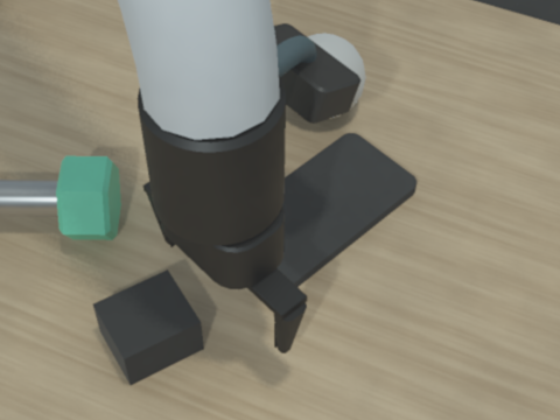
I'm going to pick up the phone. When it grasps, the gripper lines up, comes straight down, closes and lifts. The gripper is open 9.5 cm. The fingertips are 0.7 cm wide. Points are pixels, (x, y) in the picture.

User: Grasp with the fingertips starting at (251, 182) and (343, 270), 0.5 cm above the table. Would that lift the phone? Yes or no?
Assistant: Yes
